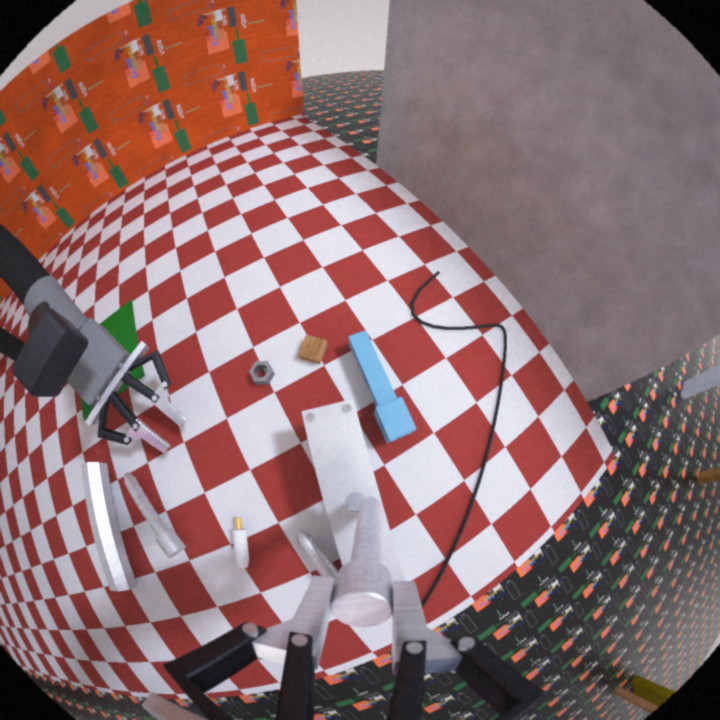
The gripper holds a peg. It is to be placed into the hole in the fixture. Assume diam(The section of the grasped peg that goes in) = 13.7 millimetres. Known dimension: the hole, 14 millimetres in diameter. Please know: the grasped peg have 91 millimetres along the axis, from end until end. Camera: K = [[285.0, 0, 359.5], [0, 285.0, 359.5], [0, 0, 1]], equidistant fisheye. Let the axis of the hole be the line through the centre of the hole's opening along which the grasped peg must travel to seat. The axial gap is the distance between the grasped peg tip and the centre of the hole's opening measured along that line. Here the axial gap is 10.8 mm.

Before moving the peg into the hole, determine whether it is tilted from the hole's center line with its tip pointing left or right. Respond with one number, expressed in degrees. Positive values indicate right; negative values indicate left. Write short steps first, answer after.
Tip at (371, 501)
50 mm back along its center line: (367, 548)
If it were straight, that would be at (378, 513)
The difference has a component of 10.7 px left
At about 2.16 px/mm, that's 10.7 / 2.16 = 5.0 mm
Its back end leans asin(5.0 / 50) = 6° that way, so its tip points right
So: 6
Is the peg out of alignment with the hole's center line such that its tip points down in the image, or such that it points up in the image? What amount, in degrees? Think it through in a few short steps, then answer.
Tip at (371, 501)
50 mm back along its center line: (367, 548)
If it were straight, that would be at (378, 513)
The difference has a component of 35.8 px down in the image
At about 1.99 px/mm, that's 35.8 / 1.99 = 18.0 mm
Its back end leans asin(18.0 / 50) = 21° that way, so its tip points up in the image
So: 21° up
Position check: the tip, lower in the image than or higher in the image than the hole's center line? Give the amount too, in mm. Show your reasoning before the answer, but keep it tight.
Tip at (371, 501), hole at (355, 502)
Gap along the axis ≈ 10.8 mm
Pushed straight in, it lands at (369, 499)
Its miss has a component of 2.3 px up in the image
Scale that way ≈ 1.44 px/mm
Offset = 2.3 / 1.44 = 1.6 mm
So: 1.6 mm higher
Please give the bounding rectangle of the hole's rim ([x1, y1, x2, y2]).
[345, 492, 366, 512]
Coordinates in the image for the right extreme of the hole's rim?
(366, 502)
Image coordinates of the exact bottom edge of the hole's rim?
(355, 512)
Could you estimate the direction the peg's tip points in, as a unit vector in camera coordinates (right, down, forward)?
[0.07, 0.01, 1.00]
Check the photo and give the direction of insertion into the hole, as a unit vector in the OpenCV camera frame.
[-0.03, 0.37, 0.93]
